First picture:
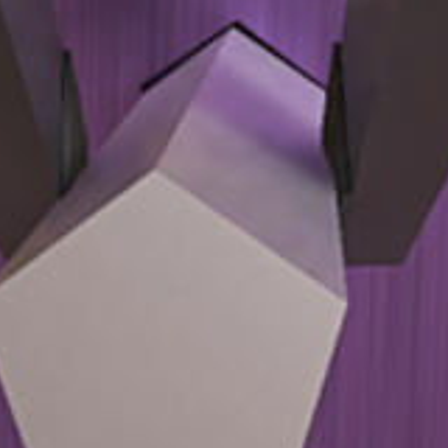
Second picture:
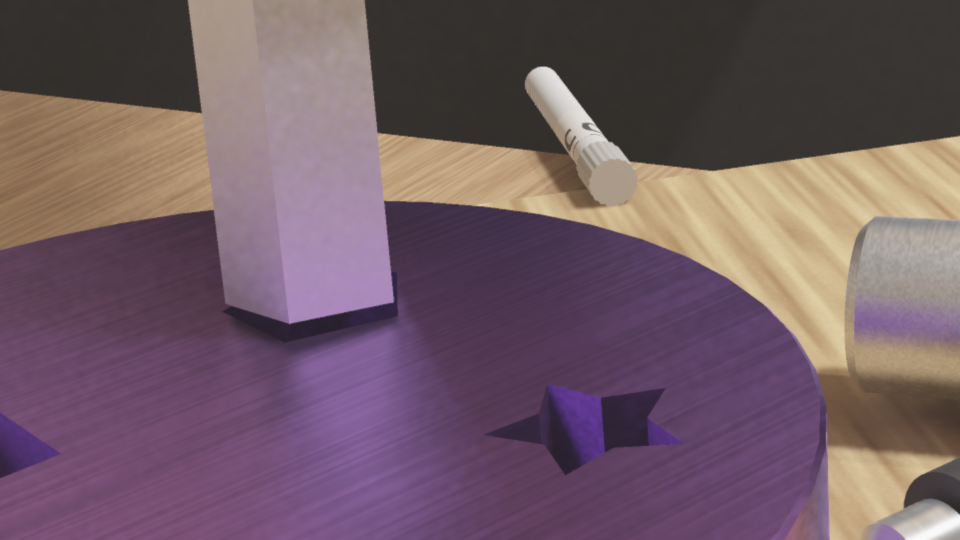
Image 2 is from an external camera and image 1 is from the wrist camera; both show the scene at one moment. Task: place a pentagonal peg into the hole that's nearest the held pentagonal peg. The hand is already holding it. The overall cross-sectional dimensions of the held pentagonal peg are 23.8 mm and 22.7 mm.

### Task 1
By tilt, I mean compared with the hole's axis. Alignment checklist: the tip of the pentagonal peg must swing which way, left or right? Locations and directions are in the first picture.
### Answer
left
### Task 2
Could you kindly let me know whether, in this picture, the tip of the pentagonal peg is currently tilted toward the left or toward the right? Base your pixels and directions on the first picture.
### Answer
The tip is tilted toward the right.
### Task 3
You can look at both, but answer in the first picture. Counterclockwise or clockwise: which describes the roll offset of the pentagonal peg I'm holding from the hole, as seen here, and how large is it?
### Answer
Counterclockwise, 3°.
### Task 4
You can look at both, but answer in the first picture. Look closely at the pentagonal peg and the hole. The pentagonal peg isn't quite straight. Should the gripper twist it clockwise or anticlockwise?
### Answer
clockwise
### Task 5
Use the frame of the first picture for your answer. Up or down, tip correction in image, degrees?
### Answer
Up 4°
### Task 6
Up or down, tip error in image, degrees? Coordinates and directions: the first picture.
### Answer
Down 4°
